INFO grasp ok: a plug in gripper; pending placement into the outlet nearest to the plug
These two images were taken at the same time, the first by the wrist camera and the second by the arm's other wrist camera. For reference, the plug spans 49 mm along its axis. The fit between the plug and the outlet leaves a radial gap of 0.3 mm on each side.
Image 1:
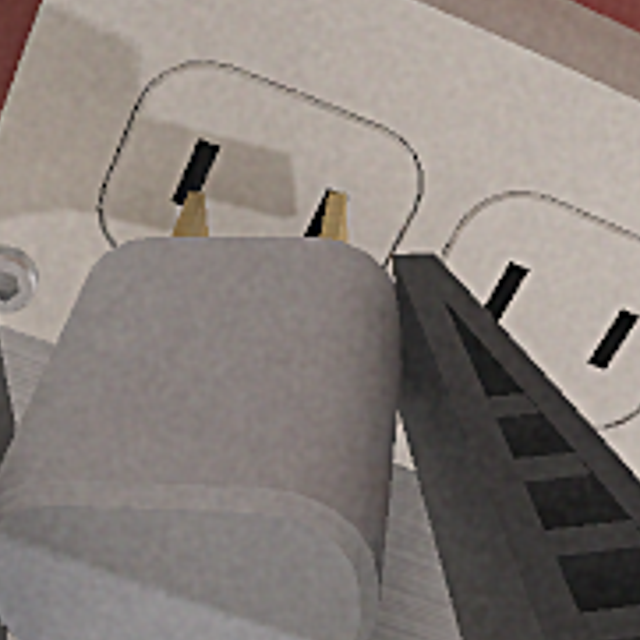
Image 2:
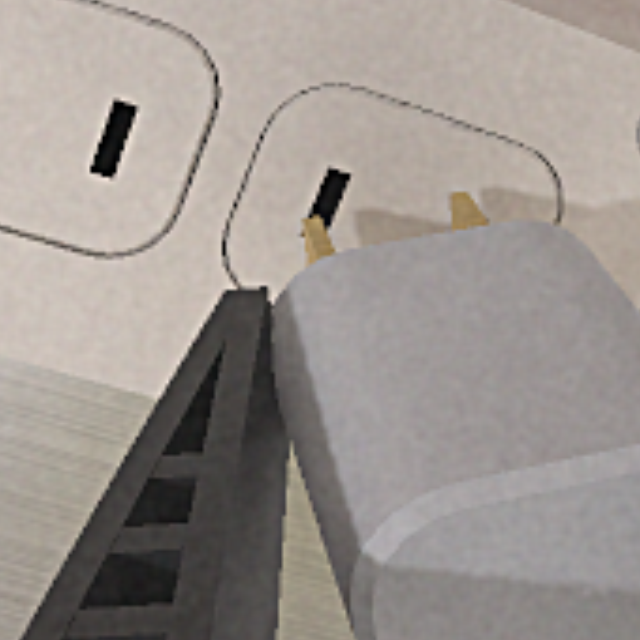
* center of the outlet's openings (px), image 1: (259, 198)
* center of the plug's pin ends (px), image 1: (269, 222)
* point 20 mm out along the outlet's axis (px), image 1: (258, 308)
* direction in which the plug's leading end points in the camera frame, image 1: [0.16, -0.61, 0.78]
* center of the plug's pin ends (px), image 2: (387, 236)
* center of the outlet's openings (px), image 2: (393, 227)
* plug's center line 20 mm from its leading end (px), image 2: (446, 346)
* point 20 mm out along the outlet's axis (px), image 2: (419, 340)
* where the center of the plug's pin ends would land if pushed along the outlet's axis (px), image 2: (383, 220)
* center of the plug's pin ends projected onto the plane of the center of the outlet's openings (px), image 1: (269, 206)

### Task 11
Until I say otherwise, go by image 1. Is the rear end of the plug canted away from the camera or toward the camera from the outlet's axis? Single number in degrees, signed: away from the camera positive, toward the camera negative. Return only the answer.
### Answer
+1

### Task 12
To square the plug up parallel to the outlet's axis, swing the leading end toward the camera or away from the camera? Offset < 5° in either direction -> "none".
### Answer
none

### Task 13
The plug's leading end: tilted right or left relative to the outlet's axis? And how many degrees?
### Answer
7° right

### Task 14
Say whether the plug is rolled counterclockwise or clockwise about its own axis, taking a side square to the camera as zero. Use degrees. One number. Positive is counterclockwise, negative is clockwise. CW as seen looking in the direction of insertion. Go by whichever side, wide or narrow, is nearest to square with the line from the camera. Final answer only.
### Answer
+17

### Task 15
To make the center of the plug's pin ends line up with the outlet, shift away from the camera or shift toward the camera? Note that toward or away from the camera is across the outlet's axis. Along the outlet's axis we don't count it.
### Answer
toward

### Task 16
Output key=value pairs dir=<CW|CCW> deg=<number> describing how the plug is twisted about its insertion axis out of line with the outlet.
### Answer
dir=CCW deg=27

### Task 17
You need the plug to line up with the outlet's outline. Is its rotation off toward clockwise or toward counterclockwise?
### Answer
It's off toward counterclockwise.

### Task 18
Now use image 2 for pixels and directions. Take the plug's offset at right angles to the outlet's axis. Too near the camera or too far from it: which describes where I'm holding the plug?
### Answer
Too near the camera.

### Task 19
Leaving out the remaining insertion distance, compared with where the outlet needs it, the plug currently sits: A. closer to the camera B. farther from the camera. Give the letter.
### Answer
A
